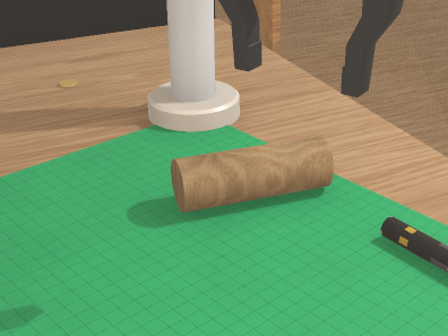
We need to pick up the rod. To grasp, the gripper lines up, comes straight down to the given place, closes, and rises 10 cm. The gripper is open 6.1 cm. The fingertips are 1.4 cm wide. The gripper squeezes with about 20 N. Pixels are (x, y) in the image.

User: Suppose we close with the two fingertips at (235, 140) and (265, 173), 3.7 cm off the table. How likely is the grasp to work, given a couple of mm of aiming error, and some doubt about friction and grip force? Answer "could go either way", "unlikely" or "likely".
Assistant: unlikely
